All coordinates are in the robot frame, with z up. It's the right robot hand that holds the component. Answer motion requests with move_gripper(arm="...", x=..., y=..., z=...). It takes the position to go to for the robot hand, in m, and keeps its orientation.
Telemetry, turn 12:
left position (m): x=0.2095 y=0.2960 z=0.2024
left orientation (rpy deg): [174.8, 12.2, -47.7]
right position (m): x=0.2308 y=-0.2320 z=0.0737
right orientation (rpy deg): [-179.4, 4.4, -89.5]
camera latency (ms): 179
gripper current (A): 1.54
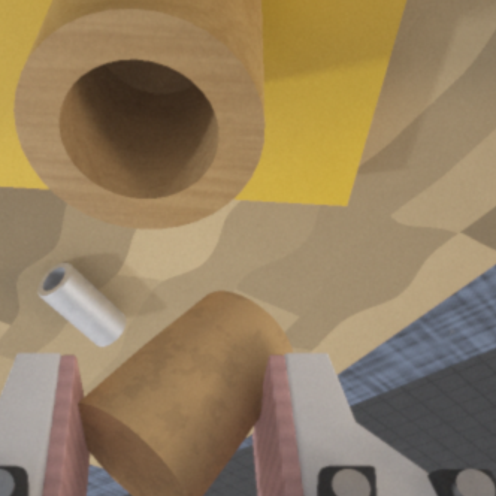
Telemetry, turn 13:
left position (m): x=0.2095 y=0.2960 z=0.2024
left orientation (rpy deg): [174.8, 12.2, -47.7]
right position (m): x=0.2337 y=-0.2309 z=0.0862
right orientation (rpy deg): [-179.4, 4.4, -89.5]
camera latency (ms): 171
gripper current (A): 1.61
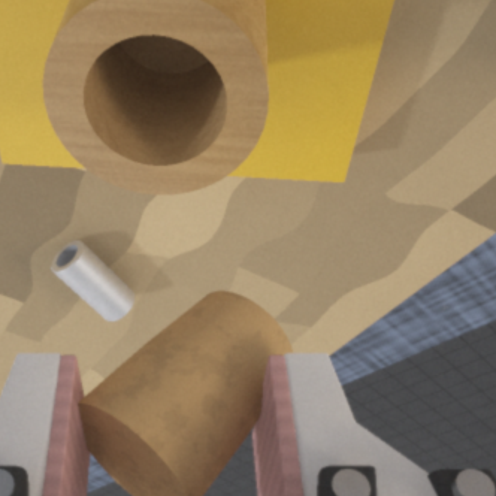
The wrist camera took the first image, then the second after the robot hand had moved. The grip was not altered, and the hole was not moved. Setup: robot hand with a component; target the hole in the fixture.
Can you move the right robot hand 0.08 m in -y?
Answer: move_gripper(arm="right", x=0.2337, y=-0.3109, z=0.0862)
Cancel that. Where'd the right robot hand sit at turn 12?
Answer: x=0.2308 y=-0.2320 z=0.0737
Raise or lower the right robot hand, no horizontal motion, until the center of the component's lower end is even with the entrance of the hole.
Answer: move_gripper(arm="right", x=0.2337, y=-0.2309, z=0.0642)
